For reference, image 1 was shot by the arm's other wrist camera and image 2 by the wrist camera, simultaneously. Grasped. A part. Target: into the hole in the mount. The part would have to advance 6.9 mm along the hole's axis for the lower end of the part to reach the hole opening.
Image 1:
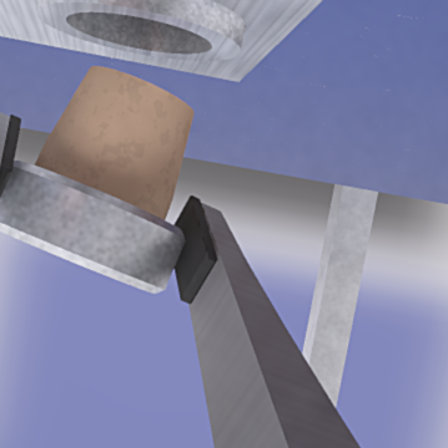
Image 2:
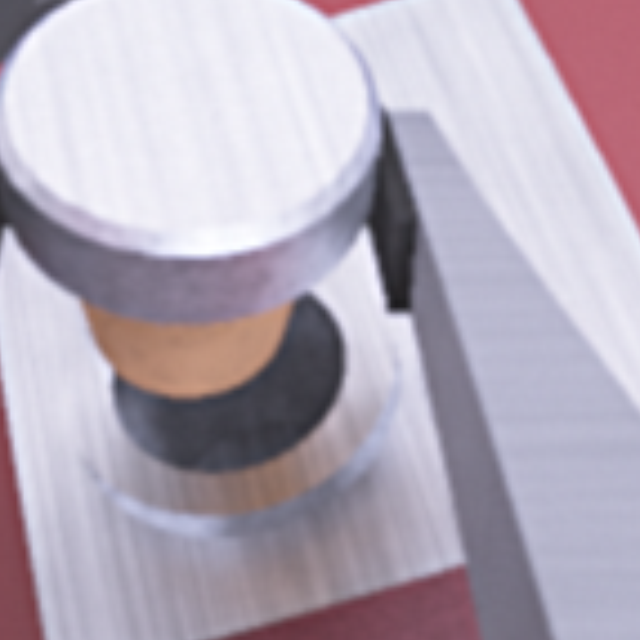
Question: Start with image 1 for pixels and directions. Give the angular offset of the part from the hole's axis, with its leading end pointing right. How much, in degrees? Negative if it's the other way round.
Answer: 13
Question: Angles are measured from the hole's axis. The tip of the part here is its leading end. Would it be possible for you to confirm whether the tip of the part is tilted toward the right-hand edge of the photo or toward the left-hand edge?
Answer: It is tilted toward the right-hand edge.
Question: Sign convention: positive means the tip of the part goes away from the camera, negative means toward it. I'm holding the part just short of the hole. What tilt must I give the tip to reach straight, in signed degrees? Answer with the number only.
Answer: -2
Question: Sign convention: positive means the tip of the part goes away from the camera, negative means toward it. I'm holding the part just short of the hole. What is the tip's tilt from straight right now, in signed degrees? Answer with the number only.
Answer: 2
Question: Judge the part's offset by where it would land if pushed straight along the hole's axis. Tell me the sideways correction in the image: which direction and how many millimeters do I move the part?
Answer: Left, 2 mm
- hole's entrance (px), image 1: (139,34)
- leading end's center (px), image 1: (142,91)
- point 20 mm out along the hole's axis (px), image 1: (112,190)
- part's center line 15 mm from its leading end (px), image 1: (97,199)
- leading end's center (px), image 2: (186,315)
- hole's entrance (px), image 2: (227,369)
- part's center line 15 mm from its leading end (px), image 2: (186,181)
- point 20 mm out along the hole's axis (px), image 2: (167,205)
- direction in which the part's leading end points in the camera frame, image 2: [0.02, 0.66, 0.75]
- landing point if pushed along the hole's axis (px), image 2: (205,366)
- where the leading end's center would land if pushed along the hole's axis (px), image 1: (151,38)
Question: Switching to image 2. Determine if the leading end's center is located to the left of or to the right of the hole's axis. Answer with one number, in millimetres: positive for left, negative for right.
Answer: 2
